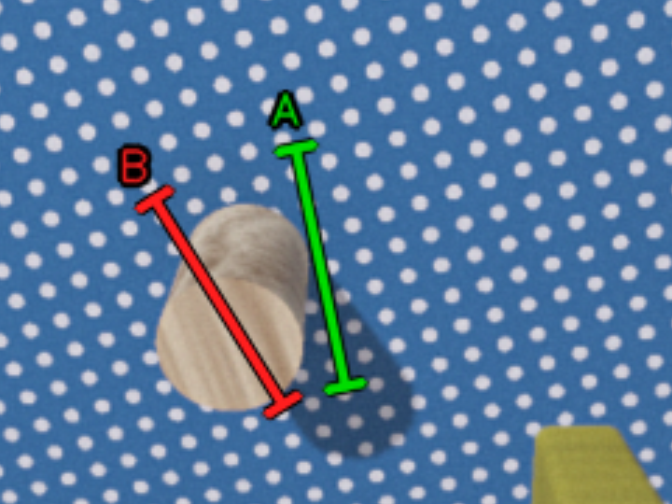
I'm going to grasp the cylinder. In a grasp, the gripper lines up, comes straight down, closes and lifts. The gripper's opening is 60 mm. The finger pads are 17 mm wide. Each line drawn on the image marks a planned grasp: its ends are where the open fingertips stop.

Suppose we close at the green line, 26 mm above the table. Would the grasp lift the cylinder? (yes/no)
no
